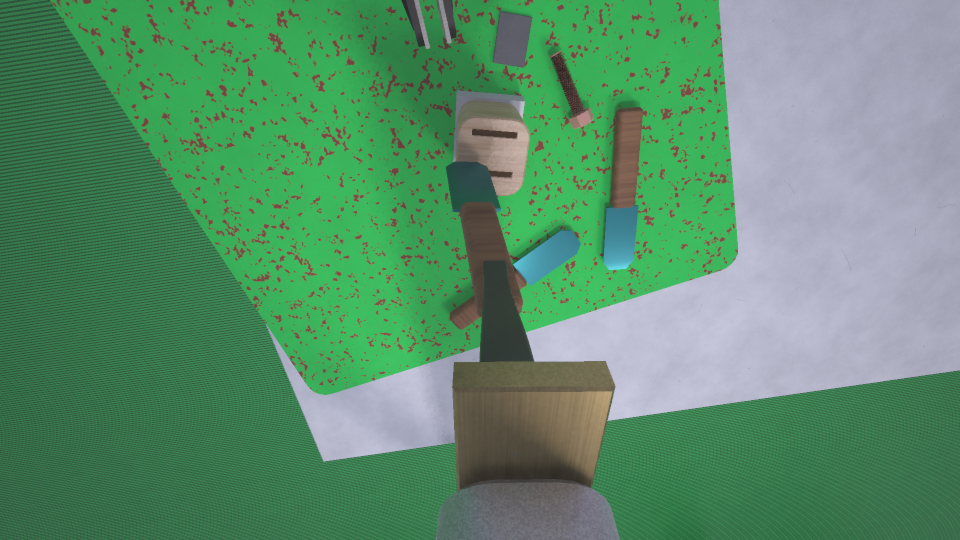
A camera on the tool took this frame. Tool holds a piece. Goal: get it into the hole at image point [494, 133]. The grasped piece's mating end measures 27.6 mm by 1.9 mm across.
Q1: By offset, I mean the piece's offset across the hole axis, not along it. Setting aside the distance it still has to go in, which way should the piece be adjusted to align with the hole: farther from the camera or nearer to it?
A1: Nearer
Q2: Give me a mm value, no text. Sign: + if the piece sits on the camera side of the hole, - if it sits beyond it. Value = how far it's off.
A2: -16
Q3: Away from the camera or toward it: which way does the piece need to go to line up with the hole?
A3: toward
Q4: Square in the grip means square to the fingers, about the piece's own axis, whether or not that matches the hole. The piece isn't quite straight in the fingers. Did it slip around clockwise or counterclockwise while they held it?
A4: It slipped around clockwise, 2.5 degrees.
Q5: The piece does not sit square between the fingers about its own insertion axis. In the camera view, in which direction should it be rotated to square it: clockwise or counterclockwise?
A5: Counterclockwise
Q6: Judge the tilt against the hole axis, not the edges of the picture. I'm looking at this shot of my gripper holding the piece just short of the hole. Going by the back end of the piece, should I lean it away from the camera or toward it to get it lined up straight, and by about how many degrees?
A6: Toward the camera, 9.7°
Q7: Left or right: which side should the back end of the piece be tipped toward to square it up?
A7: Left
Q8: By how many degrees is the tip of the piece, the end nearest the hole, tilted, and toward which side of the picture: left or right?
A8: 4.4° to the left
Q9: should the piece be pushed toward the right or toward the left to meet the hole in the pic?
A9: toward the right
